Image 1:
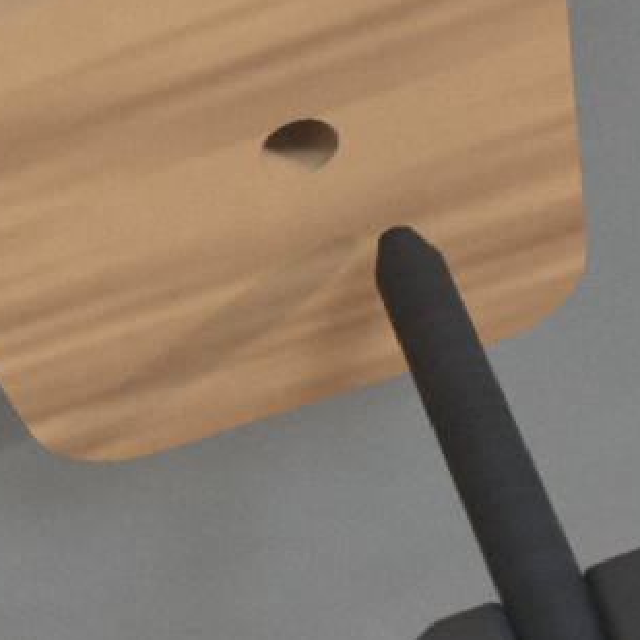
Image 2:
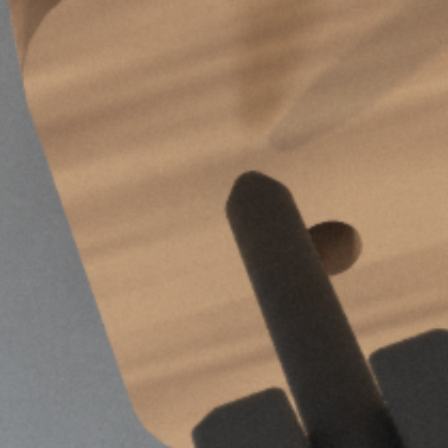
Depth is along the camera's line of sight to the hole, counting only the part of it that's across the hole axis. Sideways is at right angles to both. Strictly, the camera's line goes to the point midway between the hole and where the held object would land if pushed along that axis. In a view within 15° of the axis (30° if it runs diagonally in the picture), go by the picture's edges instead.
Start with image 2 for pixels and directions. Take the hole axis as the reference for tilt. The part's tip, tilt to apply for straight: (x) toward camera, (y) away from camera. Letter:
x
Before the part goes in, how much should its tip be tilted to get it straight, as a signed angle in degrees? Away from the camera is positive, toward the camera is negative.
-2°
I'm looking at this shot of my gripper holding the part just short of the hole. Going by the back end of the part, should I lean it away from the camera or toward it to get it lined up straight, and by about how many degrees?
Away from the camera, 2°
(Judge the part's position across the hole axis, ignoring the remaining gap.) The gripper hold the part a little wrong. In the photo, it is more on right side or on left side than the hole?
Left side
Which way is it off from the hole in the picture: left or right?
Left
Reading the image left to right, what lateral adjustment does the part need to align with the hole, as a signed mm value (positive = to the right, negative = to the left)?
+4 mm
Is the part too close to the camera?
Yes.
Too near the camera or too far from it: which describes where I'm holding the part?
Too near the camera.
